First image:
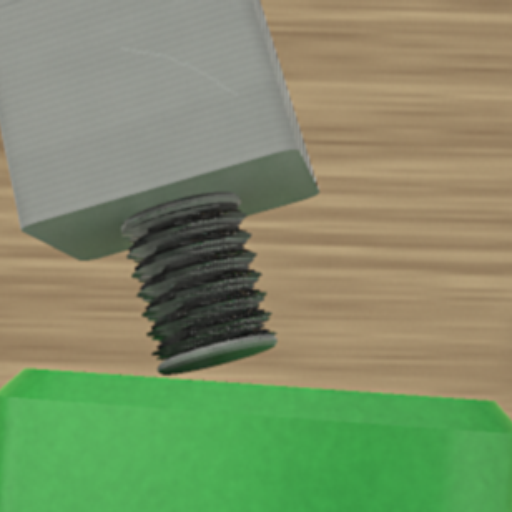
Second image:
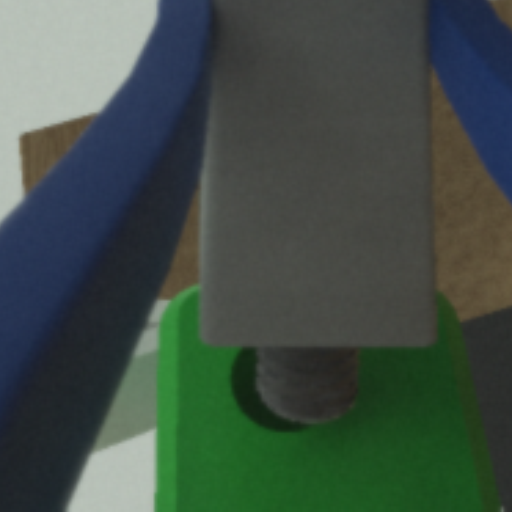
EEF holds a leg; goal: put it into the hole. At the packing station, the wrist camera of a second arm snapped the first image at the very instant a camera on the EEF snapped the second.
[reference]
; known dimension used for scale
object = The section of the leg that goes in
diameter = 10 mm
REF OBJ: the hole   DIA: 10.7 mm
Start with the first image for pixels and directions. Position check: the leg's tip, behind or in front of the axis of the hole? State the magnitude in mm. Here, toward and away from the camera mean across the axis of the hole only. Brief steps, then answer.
The first image: tip at (218, 360), hole at (184, 378)
The second image: tip at (307, 389), hole at (283, 379)
Let g be the gap along the axis, d the offset away from the first image's camera, and s the offset to the right in the first image
s ≈ 2.5 mm
In the first image it looks 1.6 mm out along the axis: 1.0 g = 1.6
In the second image it looks 2.3 mm across the axis (right is positive): 0.98 d + 0.22 s = 2.3
Solving: g = 1.6 mm, d = 1.8 mm
Answer: 1.8 mm behind
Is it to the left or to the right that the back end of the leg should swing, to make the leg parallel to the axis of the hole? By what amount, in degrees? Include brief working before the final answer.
Tip at (218, 360)
20 mm back along its center line: (154, 113)
If it were straight, that would be at (236, 101)
The difference has a component of 81.3 px to the left
At about 12.88 px/mm, that's 81.3 / 12.88 = 6.3 mm
Its back end leans asin(6.3 / 20) = 18° that way, so its tip points to the right
Answer: 18 degrees right
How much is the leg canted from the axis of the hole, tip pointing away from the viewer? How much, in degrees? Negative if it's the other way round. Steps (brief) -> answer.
If it were straight, the leg would be seen about 91° from end-on
It's seen about 95° from end-on
Its back end leans 95 - 91 = 4° away from the viewer, so its tip points toward the viewer
Answer: -4
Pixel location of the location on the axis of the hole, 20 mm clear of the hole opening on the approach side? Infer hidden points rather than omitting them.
(203, 116)
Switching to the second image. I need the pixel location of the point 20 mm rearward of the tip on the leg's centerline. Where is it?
(310, 195)
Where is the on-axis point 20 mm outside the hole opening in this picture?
(283, 238)
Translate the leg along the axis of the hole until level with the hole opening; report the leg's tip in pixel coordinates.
(307, 400)
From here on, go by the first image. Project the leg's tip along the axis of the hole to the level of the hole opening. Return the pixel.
(217, 381)
